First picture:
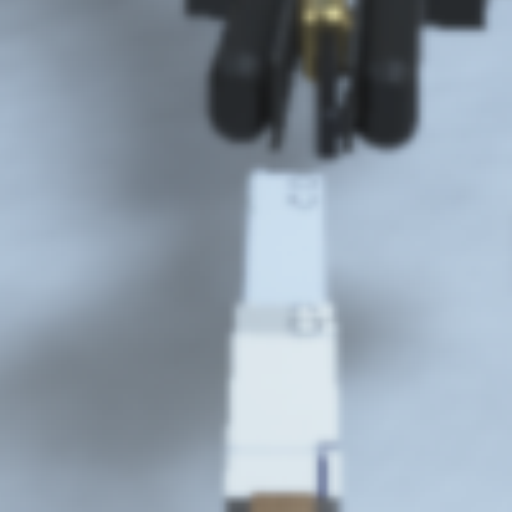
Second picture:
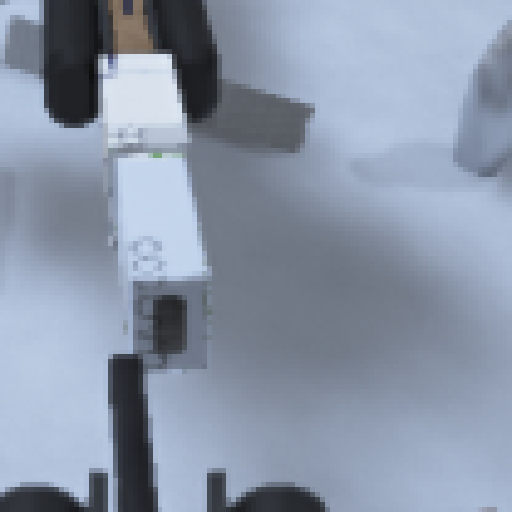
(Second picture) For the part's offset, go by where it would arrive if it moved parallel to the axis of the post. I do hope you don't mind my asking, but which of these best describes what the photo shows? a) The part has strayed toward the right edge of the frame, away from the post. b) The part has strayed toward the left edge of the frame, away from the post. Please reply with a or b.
a
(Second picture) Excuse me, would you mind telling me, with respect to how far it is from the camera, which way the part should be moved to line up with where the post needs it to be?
Nearer the camera
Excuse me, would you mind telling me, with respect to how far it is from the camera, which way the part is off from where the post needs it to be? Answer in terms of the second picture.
Too far from the camera
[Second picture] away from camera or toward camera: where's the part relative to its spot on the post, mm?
away from camera, 4 mm
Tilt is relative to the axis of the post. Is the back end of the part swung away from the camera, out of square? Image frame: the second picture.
Yes
